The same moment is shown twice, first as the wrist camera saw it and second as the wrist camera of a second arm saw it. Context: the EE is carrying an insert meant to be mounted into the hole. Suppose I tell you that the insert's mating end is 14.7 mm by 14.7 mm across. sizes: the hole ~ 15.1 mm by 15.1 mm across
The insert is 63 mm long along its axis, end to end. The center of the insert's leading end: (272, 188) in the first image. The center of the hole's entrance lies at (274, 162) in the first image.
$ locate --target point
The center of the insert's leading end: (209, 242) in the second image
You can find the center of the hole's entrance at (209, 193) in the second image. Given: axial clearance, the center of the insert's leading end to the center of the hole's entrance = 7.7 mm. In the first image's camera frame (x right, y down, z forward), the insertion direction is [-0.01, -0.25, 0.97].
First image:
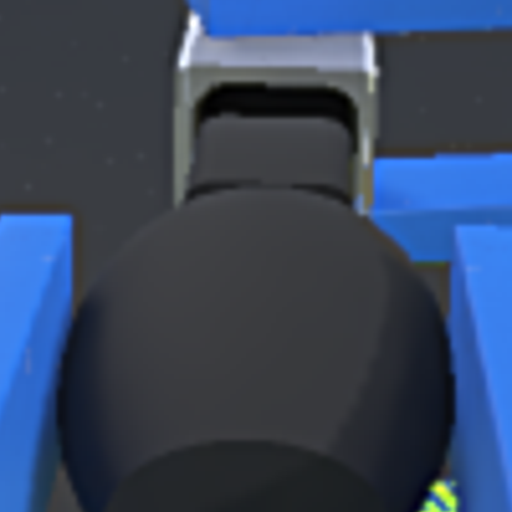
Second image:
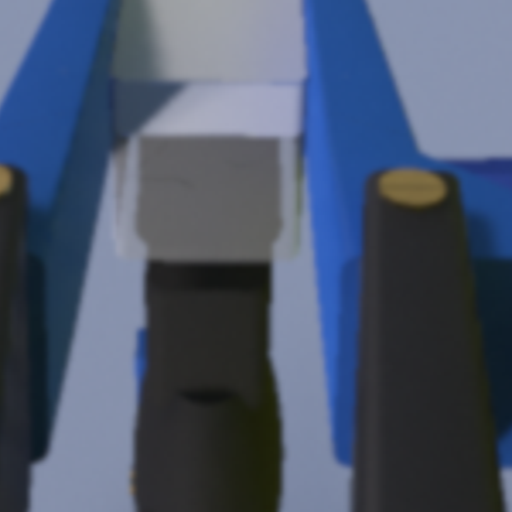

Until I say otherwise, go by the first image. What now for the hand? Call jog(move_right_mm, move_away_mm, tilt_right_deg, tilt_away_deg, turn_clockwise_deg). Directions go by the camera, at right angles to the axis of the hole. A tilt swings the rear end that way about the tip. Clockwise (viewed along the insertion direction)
jog(0.0, 0.0, 0, 0, 0)
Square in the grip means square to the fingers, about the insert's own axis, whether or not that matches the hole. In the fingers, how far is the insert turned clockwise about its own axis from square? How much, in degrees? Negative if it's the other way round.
0
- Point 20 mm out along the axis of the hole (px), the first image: (269, 235)
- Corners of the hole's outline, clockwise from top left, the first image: (199, 87), (352, 91), (347, 235), (197, 231)
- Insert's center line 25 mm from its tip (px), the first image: (264, 291)
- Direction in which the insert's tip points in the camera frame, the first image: [0.00, -0.25, 0.97]
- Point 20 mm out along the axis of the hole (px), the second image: (209, 318)
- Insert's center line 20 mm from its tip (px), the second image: (209, 361)
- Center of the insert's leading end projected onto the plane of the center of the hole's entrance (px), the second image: (209, 193)
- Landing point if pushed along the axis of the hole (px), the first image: (274, 162)
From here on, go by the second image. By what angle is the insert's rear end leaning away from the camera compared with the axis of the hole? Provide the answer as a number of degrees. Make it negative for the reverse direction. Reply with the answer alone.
0
